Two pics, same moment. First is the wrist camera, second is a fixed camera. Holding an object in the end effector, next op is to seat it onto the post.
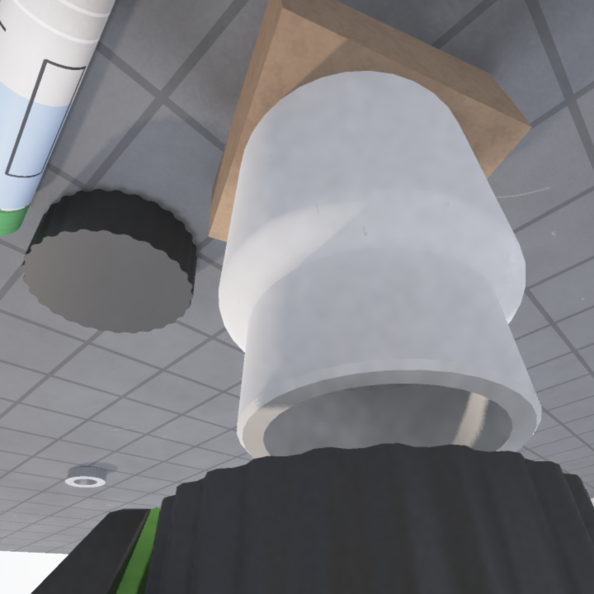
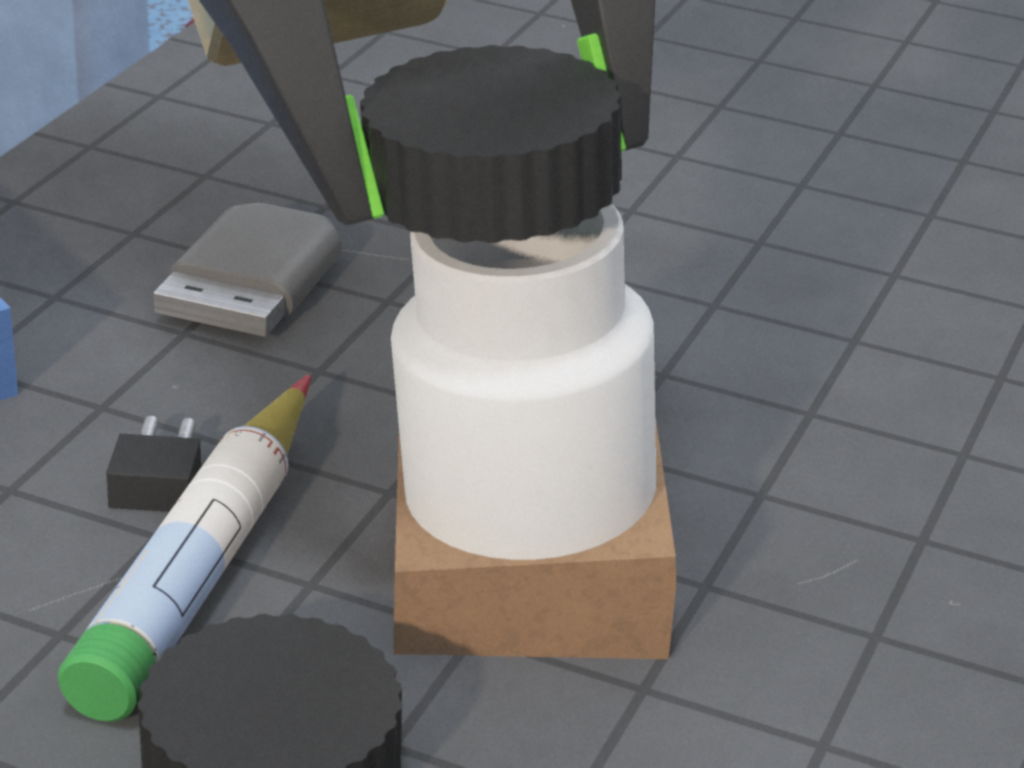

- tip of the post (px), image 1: (383, 443)
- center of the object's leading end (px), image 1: (363, 520)
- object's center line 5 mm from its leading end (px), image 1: (369, 571)
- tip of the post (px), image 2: (516, 225)
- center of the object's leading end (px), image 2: (493, 181)
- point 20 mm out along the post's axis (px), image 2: (511, 126)
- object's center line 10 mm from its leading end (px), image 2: (491, 131)
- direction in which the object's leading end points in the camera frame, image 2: [0.03, 0.84, 0.53]
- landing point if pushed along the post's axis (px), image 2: (496, 227)
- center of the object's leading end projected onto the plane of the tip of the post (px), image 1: (356, 440)
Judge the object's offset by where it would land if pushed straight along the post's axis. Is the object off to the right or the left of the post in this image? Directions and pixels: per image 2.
The left
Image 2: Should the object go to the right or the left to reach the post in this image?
The right
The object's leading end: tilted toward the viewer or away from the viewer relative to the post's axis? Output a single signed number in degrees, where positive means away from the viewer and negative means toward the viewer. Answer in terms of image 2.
0
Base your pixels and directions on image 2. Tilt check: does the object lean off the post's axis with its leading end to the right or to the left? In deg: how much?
1° left
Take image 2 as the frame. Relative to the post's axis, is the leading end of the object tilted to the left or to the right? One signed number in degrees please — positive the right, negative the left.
-1
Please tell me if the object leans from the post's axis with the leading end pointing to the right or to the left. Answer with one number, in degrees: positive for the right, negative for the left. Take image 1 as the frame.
-1
